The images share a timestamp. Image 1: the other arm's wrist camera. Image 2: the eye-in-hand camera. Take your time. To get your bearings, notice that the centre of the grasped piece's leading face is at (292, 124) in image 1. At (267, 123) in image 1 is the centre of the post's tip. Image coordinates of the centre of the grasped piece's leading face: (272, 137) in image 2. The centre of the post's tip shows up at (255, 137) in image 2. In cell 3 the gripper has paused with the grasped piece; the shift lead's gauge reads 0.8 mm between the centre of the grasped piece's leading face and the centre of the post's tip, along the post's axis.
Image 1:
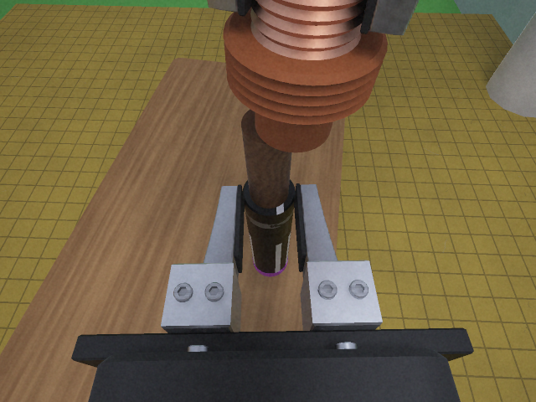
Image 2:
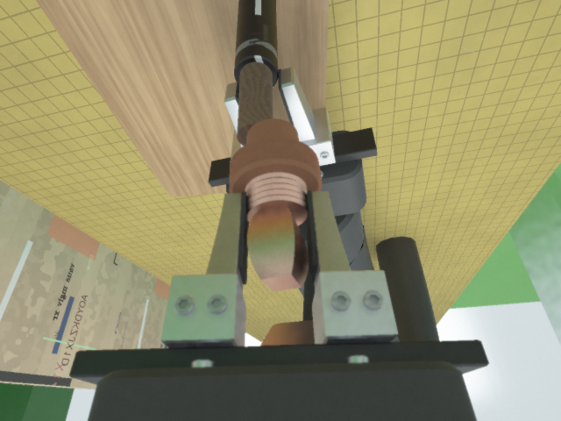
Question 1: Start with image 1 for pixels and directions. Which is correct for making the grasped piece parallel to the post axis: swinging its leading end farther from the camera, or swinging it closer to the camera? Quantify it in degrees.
Farther, 3°

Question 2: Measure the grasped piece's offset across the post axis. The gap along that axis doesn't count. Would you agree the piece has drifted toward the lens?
Yes

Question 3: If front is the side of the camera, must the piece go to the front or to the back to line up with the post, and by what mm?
To the back, 1.2 mm.

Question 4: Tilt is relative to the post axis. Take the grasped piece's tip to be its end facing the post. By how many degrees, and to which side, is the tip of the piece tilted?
3° to the left

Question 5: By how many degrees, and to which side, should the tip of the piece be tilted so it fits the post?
3° to the right

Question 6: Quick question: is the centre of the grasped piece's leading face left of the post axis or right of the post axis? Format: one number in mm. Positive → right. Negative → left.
6.9

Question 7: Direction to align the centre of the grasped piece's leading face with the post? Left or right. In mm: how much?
Left, 6.9 mm
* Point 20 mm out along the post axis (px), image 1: (266, 58)
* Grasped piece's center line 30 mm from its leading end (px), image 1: (308, 7)
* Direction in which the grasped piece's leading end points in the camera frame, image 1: [-0.03, 0.53, 0.84]
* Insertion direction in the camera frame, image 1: [0.01, 0.50, 0.87]
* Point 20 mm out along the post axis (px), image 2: (254, 178)
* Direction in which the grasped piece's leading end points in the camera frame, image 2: [-0.06, -0.85, 0.53]
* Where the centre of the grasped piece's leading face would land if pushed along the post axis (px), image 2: (272, 136)
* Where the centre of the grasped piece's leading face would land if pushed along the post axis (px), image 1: (292, 126)
